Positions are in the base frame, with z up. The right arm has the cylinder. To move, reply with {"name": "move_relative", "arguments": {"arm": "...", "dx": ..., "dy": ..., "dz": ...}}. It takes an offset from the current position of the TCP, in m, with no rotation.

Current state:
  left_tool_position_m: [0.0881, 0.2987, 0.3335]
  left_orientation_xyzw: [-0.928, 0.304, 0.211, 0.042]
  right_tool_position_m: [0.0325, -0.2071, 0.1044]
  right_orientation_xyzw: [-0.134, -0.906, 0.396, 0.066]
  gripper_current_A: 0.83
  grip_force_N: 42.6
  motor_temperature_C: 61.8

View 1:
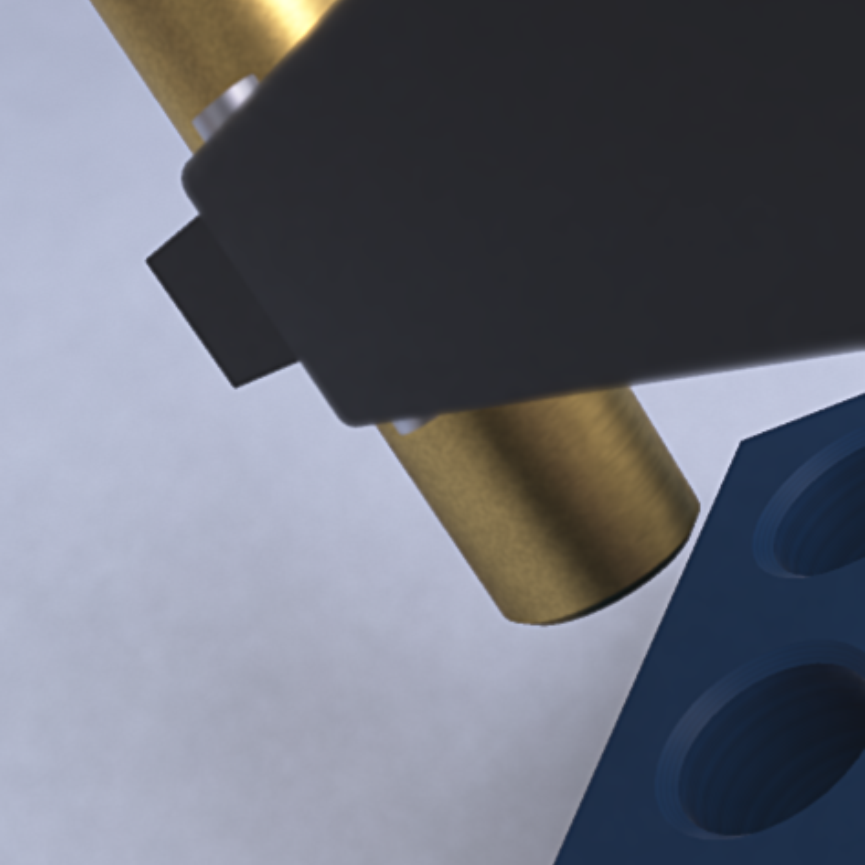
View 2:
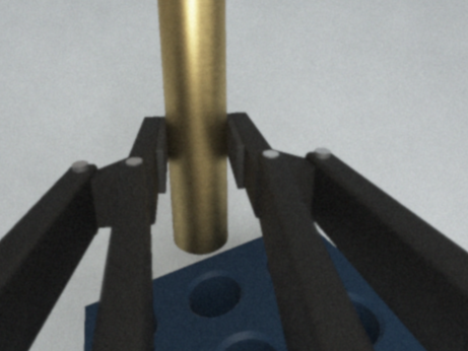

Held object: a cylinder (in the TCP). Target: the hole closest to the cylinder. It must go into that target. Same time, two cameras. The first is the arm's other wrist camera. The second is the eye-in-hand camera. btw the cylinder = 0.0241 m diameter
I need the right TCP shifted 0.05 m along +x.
{"name": "move_relative", "arguments": {"arm": "right", "dx": 0.0500, "dy": 0.0000, "dz": 0.0000}}
